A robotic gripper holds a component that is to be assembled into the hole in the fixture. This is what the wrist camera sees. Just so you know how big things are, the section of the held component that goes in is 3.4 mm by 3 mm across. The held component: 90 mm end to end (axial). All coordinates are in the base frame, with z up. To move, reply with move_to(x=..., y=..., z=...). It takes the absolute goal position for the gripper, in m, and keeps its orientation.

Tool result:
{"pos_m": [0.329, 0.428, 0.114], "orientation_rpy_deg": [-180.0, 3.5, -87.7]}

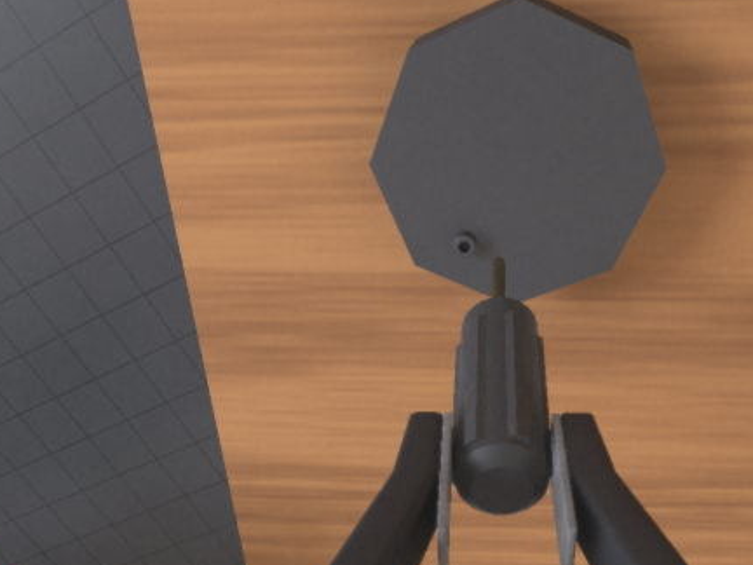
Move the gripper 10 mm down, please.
move_to(x=0.329, y=0.428, z=0.104)
